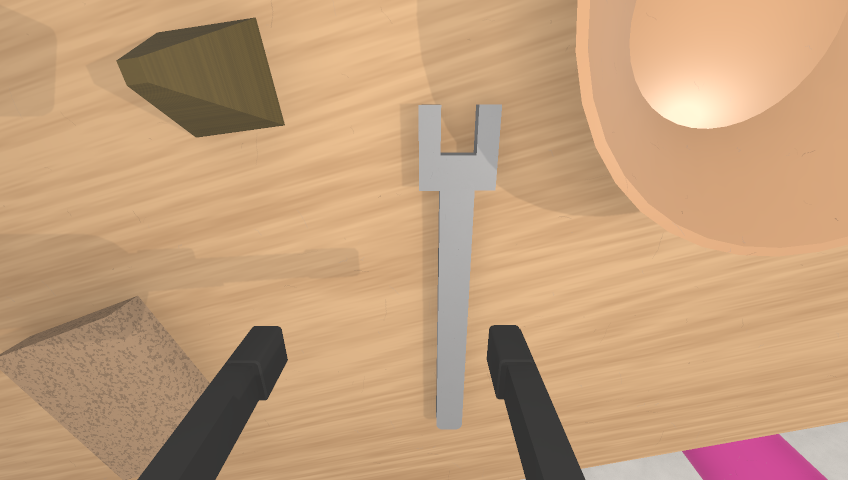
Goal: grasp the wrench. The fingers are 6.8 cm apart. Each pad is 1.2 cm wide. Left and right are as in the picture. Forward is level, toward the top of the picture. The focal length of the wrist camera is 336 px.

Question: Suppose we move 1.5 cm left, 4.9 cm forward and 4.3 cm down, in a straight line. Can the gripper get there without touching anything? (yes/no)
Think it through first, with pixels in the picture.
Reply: Path of the gripper's tip: (386, 343) to (353, 172)
Height above the table: 7.1 cm to 2.9 cm
Nothing is in the way.
Answer: yes

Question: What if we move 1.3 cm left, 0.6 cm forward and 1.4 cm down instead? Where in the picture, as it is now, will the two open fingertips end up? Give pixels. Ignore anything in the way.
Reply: (261, 306) and (446, 305)

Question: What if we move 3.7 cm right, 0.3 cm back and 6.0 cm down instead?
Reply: (405, 269) and (539, 269)

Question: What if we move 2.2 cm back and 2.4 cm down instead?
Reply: (314, 347) and (473, 347)

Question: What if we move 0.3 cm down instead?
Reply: (288, 338) and (486, 338)
